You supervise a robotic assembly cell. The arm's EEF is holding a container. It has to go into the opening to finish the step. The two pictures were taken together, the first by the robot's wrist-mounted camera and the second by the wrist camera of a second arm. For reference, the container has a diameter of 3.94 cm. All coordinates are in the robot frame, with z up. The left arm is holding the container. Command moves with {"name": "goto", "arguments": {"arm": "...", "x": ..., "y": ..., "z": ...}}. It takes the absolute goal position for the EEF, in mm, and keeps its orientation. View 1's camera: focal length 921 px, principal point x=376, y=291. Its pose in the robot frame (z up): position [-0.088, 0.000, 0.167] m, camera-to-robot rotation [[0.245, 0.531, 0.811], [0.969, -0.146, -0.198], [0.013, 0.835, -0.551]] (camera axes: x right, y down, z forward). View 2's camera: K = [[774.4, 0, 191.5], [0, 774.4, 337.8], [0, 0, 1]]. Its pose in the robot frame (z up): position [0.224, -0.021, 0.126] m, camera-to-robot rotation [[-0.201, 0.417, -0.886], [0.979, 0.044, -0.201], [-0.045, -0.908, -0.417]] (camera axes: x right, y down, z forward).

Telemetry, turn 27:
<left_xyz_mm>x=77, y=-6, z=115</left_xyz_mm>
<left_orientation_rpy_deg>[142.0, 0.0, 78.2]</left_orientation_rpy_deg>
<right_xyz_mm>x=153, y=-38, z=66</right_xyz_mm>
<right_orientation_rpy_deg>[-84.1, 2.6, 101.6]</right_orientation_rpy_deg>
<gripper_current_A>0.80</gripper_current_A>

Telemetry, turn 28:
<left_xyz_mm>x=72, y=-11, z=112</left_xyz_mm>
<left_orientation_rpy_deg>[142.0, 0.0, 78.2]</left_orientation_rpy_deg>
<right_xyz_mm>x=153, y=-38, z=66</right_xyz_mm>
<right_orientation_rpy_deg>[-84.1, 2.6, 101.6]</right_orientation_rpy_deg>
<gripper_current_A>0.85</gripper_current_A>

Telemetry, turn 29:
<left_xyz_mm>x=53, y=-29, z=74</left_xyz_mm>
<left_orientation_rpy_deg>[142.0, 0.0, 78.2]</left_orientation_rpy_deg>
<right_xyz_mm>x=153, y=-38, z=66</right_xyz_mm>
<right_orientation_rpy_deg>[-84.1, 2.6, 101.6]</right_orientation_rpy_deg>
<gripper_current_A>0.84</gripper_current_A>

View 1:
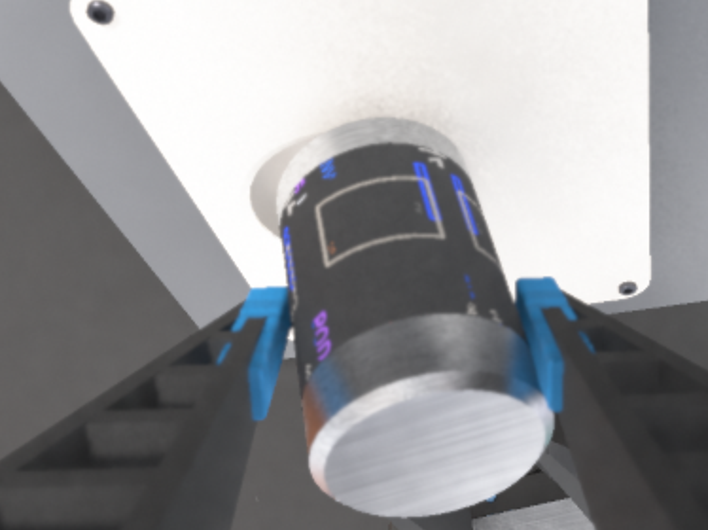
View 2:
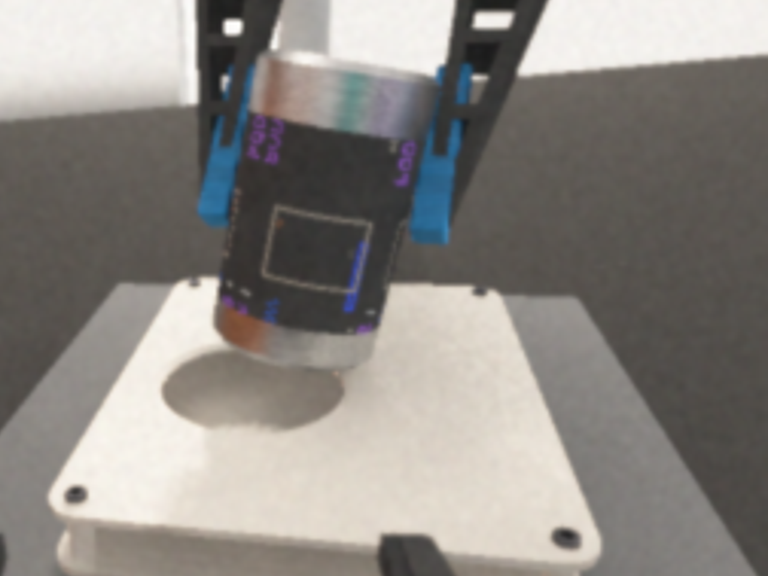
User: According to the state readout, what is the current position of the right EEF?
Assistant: x=153, y=-38, z=66

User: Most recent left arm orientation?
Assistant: [142.0, 0.0, 78.2]

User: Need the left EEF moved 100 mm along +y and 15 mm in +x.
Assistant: {"name": "goto", "arguments": {"arm": "left", "x": 68, "y": 71, "z": 74}}
